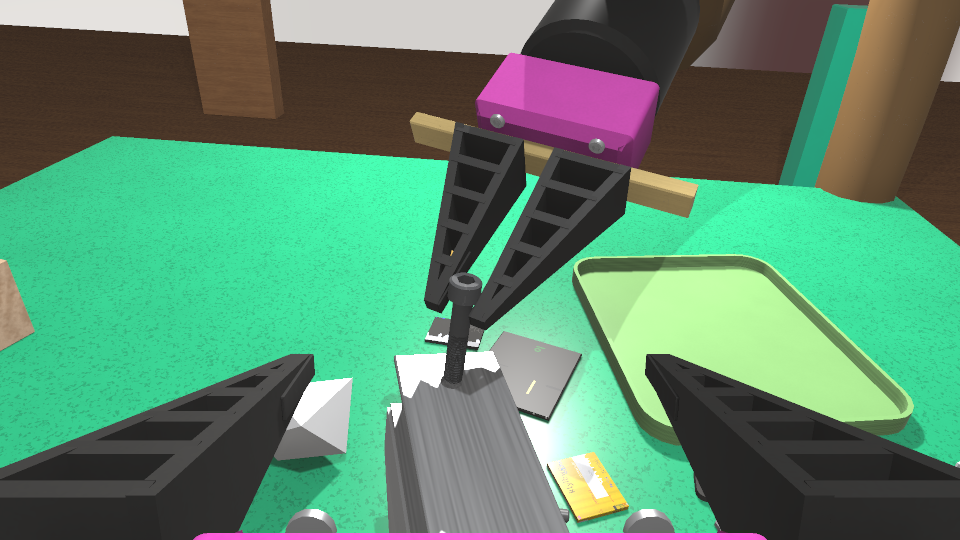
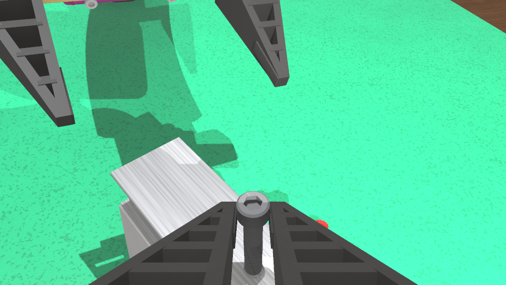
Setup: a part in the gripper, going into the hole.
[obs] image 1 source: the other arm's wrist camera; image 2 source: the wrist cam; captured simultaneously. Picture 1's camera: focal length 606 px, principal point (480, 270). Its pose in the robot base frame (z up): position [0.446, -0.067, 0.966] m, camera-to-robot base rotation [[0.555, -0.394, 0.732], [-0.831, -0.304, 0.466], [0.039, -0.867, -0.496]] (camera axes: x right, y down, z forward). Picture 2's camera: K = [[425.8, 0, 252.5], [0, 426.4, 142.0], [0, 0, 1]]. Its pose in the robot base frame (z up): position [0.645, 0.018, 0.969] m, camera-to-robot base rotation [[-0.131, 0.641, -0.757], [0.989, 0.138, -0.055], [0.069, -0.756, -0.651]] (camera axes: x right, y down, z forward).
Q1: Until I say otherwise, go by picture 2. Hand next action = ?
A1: It's lined up and straight, so push it straight in.
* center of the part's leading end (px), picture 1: (452, 378)
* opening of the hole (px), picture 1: (451, 381)
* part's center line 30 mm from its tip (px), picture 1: (464, 294)
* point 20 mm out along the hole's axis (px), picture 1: (458, 327)
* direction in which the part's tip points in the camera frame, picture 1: [-0.13, 0.87, 0.47]
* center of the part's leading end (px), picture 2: (253, 267)
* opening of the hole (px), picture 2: (253, 269)
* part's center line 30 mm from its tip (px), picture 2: (253, 213)
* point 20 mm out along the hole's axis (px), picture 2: (253, 235)
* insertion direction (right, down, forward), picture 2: [0.00, 0.72, 0.70]
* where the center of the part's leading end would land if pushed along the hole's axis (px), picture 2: (253, 269)
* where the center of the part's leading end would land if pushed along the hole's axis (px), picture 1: (452, 381)
